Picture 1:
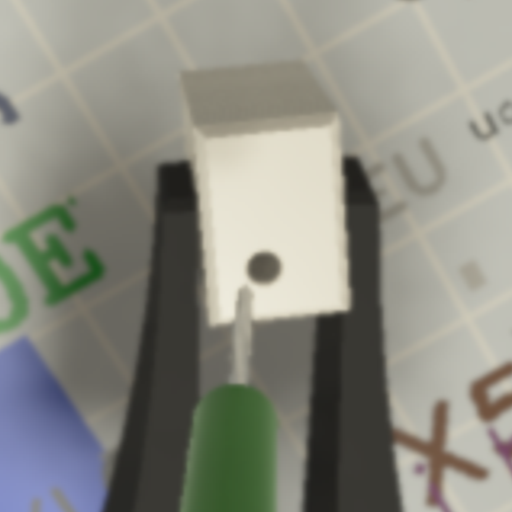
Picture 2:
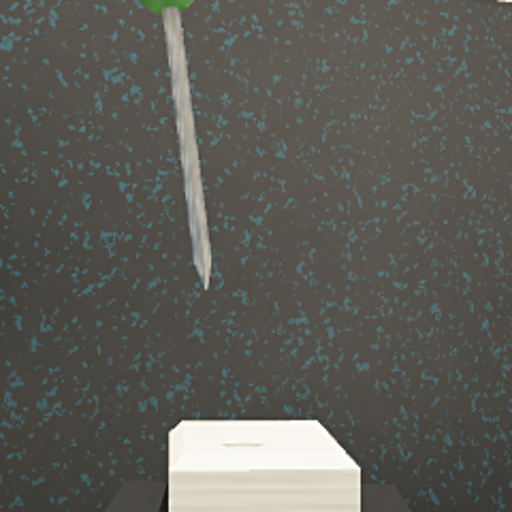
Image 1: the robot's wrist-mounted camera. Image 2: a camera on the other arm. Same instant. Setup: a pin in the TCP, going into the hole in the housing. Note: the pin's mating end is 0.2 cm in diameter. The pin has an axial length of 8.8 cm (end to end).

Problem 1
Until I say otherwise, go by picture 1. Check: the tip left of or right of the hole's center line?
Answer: Left

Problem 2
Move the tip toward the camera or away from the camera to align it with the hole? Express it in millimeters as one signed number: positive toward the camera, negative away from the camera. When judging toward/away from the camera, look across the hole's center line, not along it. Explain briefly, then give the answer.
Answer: Picture 1: tip at (245, 284), hole at (264, 268)
Picture 2: tip at (206, 289), hole at (242, 443)
Let g be the gap along the axis, d the offset away from picture 1's camera, and s the offset to the right in picture 1
s ≈ -2.7 mm
In picture 1 it looks 1.1 mm out along the axis: 0.4 g + 0.92 d + 0.02 s = 1.1
In picture 2 it looks 16.1 mm out along the axis: 0.99 g - 0.13 d + 0.04 s = 16.1
Solving: g = 15.6 mm, d = -5.5 mm
Final answer: -5.5
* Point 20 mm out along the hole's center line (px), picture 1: (286, 335)
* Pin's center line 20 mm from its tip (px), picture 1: (240, 358)
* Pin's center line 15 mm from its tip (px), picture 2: (189, 153)
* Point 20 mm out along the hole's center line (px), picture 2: (244, 248)
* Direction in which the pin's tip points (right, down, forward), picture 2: [0.14, 0.97, -0.18]
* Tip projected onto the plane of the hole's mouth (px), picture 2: (204, 437)
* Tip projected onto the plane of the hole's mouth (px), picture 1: (232, 236)
